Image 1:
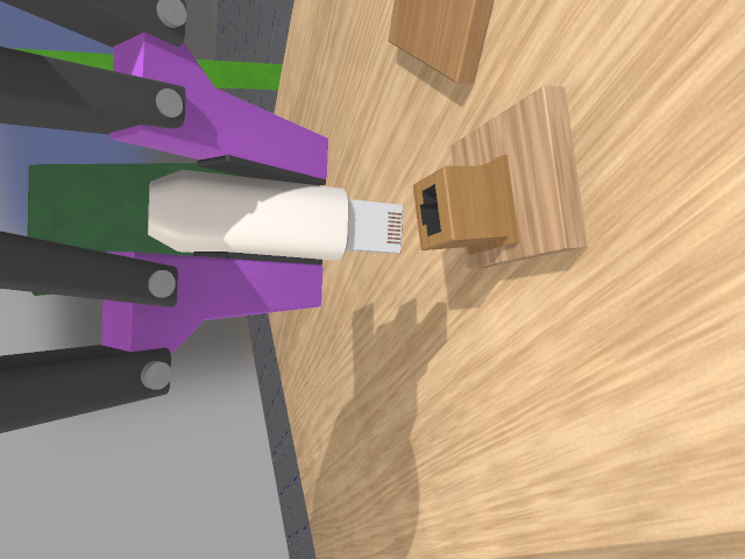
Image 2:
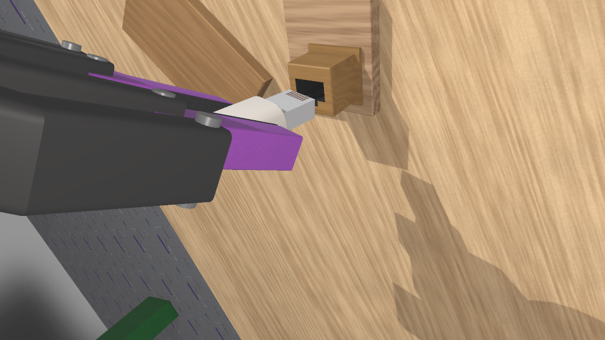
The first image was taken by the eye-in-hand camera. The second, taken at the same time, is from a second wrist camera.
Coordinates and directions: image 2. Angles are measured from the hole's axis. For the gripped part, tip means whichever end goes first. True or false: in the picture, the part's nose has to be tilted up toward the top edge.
True
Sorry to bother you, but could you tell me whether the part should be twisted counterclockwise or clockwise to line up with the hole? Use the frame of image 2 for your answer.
Counterclockwise
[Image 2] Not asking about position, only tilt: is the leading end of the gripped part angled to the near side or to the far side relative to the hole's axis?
near side
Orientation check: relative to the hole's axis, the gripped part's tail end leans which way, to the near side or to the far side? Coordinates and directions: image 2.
far side
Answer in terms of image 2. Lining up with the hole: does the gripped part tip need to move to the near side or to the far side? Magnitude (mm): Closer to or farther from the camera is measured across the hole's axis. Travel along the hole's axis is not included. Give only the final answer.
far side, 4 mm
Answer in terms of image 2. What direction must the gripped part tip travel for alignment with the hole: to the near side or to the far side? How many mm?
far side, 4 mm
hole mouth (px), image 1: [431, 210]
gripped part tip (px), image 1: [396, 229]
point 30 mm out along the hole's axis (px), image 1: [319, 216]
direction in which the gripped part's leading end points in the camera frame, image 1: [0.91, 0.04, 0.41]
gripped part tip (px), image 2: [302, 103]
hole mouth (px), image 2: [309, 90]
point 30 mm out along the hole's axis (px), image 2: [253, 124]
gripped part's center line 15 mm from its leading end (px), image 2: [268, 118]
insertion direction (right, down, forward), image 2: [0.59, -0.49, 0.64]
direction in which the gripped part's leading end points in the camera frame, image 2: [0.69, -0.41, 0.60]
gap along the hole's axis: 10 mm
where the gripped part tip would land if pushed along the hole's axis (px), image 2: [320, 91]
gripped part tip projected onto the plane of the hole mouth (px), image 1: [433, 227]
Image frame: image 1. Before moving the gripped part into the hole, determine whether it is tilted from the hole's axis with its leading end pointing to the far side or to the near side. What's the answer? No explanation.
far side
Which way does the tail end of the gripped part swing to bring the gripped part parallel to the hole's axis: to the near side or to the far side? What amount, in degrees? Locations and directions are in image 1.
far side, 2°
